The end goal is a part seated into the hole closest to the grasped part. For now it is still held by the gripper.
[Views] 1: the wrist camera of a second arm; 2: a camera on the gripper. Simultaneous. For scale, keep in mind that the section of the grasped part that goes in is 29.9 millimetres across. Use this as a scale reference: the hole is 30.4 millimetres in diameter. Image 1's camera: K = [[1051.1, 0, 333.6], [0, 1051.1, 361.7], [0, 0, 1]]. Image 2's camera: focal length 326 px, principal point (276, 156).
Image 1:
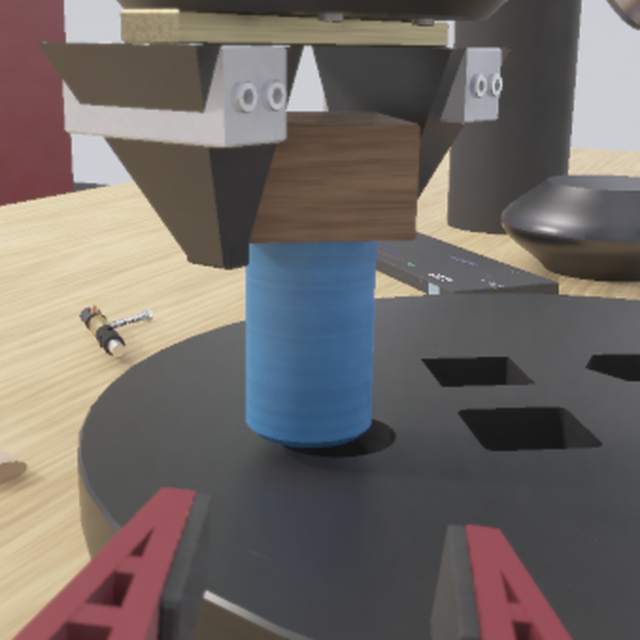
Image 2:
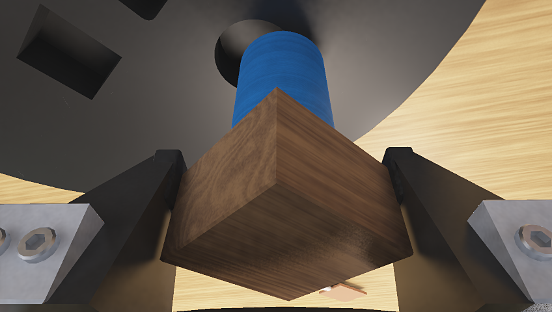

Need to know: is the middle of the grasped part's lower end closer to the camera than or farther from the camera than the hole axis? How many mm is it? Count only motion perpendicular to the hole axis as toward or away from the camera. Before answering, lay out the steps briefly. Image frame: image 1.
Image 1: tip at (308, 427), hole at (334, 434)
Image 2: tip at (282, 67), hole at (255, 59)
Let g be the gap along the axis, d the offset away from image 1's camera, and s the offset to the right in image 1
s ≈ -6.4 mm
In image 1 it looks 1.5 mm out along the axis: 0.93 g + 0.36 d = 1.5
In image 2 it looks 9.7 mm across the axis (right is positive): -0.71 d - 0.7 s = 9.7
Solving: g = 4.5 mm, d = -7.4 mm
Final answer: 7.4 mm closer
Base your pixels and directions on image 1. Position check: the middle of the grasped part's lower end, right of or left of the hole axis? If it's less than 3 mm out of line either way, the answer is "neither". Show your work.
Tip at (308, 427), hole at (334, 434)
Gap along the axis ≈ 4.4 mm
Pushed straight in, it lands at (308, 444)
Its miss has a component of 26.1 px left
Scale that way ≈ 4.08 px/mm
Offset = 26.1 / 4.08 = 6.4 mm
Final answer: Left
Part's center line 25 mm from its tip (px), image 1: (310, 327)
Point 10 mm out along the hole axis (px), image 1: (335, 396)
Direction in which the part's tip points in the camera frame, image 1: [-0.02, 0.96, 0.29]
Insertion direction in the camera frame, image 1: [-0.02, 0.96, 0.29]
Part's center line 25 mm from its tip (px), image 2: (282, 112)
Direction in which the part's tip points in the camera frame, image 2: [0.01, -0.74, 0.67]
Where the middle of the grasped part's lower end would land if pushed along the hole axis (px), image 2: (281, 61)
